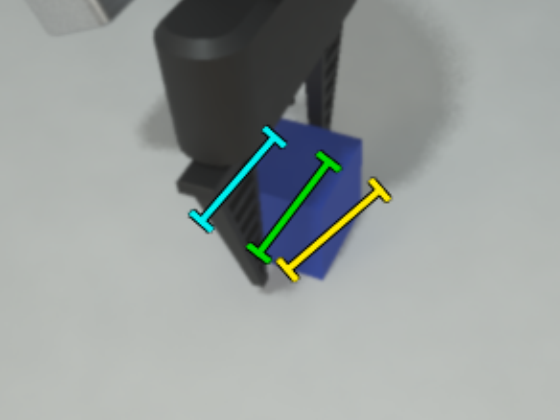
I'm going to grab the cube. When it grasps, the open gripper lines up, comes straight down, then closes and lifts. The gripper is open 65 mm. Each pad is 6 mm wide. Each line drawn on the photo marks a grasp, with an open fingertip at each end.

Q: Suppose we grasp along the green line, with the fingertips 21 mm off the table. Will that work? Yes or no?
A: Yes
